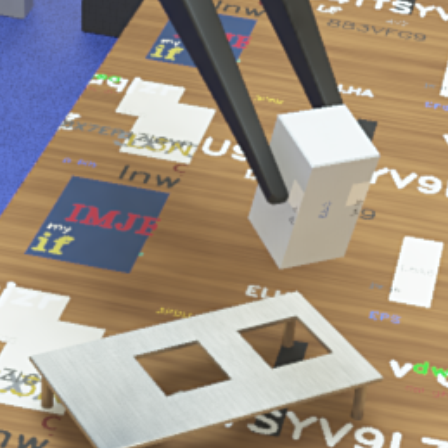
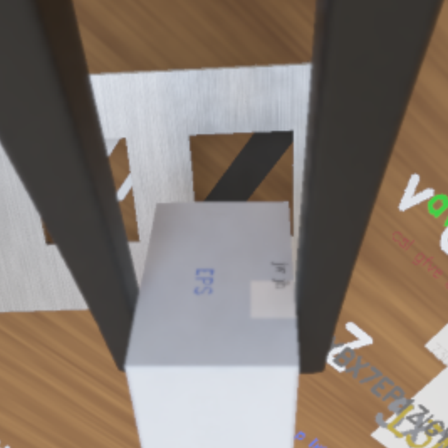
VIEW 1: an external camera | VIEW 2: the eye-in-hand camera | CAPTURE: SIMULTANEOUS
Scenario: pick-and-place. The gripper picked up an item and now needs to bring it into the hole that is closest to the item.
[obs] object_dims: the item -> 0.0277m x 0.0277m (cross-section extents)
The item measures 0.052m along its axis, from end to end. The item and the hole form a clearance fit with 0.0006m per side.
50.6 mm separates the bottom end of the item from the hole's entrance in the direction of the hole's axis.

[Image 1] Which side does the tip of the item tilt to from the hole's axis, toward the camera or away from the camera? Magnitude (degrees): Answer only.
Away, 12 deg
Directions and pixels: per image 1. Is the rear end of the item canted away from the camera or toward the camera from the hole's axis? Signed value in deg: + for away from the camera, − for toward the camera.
-12
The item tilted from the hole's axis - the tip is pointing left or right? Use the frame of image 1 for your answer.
Left
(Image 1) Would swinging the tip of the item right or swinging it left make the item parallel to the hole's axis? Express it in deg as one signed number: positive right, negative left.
8
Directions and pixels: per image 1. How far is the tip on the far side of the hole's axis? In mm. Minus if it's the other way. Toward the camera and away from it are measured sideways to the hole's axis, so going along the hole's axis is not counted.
-4.4
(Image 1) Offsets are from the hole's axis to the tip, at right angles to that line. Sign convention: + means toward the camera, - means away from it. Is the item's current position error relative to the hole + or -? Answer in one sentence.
The error is +.
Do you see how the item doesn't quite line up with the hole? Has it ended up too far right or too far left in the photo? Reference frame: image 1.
It's ended up too far left.
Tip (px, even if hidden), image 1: (295, 238)
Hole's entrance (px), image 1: (284, 341)
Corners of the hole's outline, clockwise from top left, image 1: (235, 330), (296, 315), (333, 352), (271, 369)
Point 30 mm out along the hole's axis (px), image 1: (292, 278)
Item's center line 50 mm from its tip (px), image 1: (328, 138)
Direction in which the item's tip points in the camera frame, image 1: [-0.20, 0.61, 0.76]
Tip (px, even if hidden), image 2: (224, 258)
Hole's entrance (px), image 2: (243, 187)
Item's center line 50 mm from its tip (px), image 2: (215, 419)
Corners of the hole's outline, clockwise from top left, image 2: (188, 134), (293, 130), (293, 236), (197, 239)
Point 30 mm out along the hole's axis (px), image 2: (240, 217)
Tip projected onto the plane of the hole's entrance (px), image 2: (232, 199)
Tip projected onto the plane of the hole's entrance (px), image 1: (281, 347)
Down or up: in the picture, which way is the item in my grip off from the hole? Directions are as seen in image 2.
down
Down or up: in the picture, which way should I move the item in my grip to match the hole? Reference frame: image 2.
up
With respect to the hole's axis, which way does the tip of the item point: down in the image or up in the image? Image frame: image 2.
Up
